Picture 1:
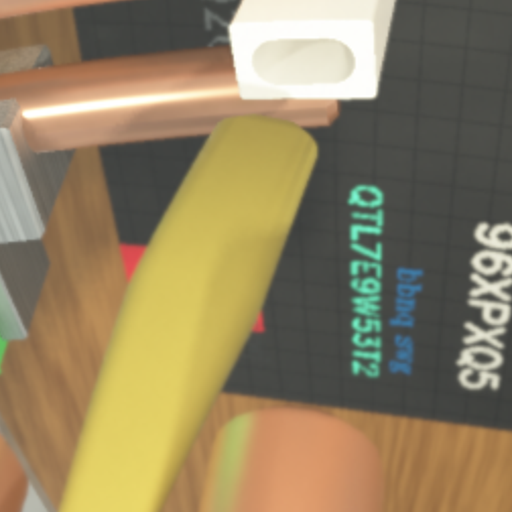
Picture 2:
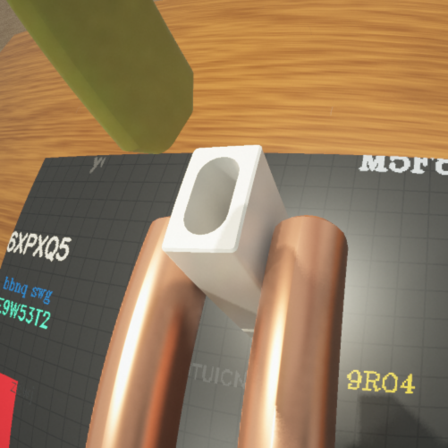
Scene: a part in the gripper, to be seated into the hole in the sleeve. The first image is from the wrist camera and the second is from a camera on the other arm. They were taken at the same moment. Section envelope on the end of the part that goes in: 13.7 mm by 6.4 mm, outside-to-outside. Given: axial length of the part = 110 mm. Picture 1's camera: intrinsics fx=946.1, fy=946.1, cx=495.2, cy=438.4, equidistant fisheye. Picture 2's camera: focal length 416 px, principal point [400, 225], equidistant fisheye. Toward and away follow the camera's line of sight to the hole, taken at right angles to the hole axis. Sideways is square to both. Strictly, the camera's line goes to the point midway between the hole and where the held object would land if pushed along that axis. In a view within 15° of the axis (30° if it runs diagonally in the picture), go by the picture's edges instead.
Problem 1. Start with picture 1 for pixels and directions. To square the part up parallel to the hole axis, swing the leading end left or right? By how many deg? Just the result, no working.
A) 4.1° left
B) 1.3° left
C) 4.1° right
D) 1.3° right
A

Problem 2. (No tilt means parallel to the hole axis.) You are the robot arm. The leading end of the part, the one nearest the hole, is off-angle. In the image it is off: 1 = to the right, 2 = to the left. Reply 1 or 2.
1

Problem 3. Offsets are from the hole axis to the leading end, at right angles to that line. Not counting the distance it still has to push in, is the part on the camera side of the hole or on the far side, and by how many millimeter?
On the far side, 1.4 mm.

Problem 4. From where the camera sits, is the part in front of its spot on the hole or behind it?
behind

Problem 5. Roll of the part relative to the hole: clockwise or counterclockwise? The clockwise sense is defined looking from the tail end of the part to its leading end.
clockwise

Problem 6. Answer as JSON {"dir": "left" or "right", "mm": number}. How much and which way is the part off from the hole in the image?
{"dir": "left", "mm": 1.2}

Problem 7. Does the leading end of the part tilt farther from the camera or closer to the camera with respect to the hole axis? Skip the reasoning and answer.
farther

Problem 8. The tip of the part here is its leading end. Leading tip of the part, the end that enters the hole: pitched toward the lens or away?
Away
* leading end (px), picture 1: [271, 130]
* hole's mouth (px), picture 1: [303, 62]
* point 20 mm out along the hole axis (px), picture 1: [277, 141]
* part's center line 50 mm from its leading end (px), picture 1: [153, 394]
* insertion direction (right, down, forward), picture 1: [0.01, -0.80, 0.60]
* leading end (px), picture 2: [172, 128]
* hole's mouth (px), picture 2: [211, 193]
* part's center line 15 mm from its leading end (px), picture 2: [108, 36]
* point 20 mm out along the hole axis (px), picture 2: [158, 97]
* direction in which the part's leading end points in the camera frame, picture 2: [0.12, 0.50, 0.86]
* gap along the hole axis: 16.1 mm
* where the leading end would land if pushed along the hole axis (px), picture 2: [214, 202]
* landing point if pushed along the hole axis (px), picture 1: [292, 67]
